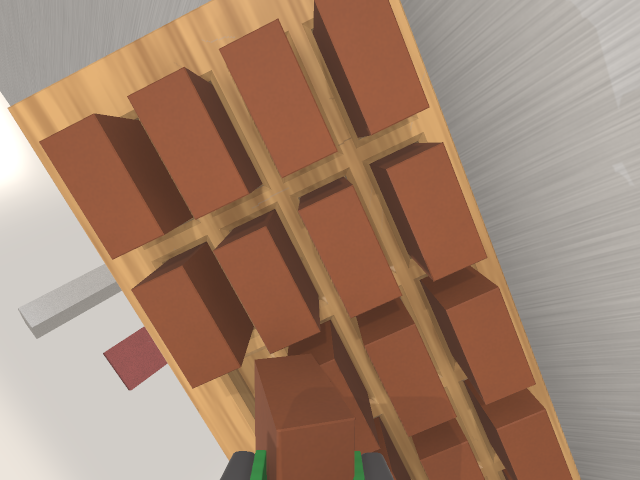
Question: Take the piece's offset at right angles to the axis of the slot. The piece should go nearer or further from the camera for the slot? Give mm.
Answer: Further, 15.7 mm.
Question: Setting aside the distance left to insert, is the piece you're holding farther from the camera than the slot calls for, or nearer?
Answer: Nearer
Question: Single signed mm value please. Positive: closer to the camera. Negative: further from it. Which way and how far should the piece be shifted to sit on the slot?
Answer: -15.7
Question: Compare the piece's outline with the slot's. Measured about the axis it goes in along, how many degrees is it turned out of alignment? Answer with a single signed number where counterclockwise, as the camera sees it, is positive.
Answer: -27 degrees
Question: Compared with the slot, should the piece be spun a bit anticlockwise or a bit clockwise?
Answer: anticlockwise
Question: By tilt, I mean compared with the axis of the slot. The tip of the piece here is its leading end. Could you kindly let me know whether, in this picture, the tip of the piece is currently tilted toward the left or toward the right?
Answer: The tip is tilted toward the left.
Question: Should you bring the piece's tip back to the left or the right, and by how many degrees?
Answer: The right, 14°
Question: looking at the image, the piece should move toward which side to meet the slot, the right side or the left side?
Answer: the left side
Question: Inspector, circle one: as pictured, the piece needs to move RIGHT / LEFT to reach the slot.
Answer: Left
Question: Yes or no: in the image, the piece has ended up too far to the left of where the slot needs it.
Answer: No
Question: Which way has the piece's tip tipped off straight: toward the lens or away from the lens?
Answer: Away from the lens, by 9°.
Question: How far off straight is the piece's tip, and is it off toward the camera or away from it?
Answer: 9°, away from the camera
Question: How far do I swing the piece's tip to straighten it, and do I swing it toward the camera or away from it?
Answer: 9°, toward the camera
